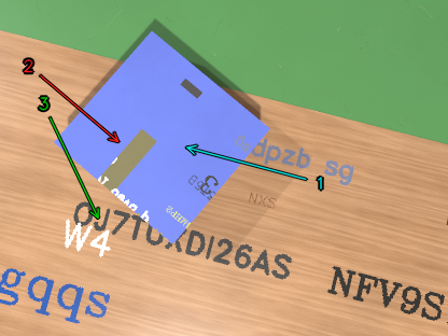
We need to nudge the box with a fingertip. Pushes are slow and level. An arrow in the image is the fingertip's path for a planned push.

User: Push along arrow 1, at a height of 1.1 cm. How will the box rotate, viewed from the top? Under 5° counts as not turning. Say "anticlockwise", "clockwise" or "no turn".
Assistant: no turn

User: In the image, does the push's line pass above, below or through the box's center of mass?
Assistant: Through it

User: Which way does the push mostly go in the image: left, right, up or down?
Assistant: left

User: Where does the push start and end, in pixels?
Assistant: From (306, 179) to (187, 147)
